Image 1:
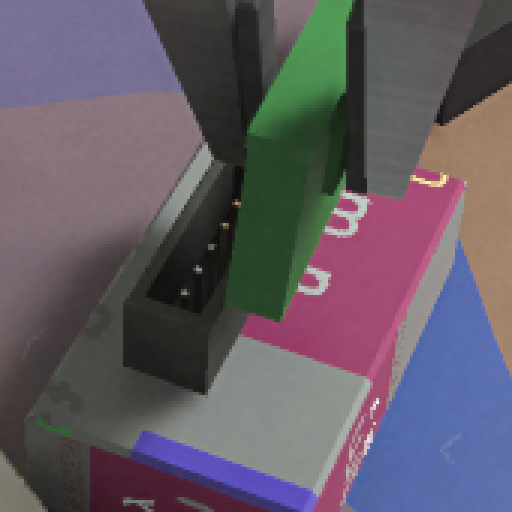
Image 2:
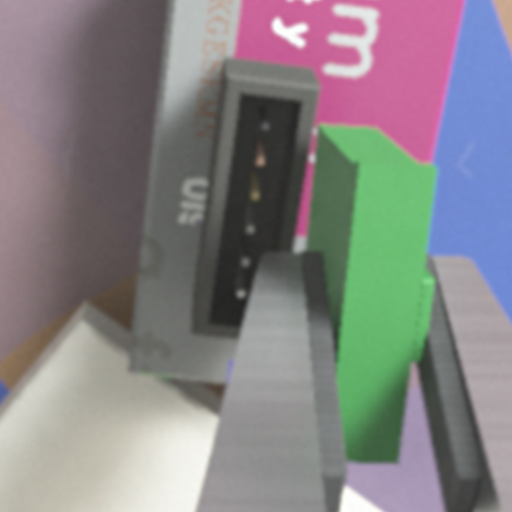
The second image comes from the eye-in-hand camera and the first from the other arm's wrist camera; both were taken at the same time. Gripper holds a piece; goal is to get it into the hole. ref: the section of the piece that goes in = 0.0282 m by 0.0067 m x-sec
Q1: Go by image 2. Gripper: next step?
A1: Swing the piece's back end 4° left and 3° farther from the camera, pivoting on its leading end. Twist it 3° clockwise, as seen from its back end. Shift the piece 8.2 mm left and 4.8 mm closer to the camera. Then guide it straight in.

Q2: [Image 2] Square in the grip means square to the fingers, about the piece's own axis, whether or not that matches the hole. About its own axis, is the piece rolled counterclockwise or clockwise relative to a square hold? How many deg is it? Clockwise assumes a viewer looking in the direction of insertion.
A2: Clockwise, 3°

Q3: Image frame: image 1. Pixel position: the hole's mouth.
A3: [218, 227]

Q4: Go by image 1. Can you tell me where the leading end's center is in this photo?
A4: [289, 240]

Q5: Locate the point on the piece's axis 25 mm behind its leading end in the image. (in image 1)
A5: [319, 71]

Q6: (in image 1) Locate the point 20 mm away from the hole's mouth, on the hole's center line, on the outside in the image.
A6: [225, 102]

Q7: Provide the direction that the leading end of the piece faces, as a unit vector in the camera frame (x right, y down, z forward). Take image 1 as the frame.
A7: [-0.04, 0.76, 0.65]

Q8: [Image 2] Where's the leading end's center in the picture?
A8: [333, 246]

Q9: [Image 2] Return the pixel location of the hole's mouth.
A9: [253, 216]

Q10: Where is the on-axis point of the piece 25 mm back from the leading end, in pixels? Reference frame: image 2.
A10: [377, 317]

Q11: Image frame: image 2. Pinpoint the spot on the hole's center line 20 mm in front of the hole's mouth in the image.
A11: [262, 277]

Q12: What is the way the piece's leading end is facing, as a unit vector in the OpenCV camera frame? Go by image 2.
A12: [-0.08, -0.31, 0.95]

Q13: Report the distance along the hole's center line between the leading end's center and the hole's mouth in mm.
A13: 3.0 mm

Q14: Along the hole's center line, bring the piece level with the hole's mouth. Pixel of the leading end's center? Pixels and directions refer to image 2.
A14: [330, 237]

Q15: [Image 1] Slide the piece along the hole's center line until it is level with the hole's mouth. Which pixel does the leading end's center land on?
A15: [287, 258]

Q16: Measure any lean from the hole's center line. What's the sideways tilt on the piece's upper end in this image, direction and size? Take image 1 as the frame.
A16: Right, 4°

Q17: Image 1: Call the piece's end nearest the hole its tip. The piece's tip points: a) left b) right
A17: a
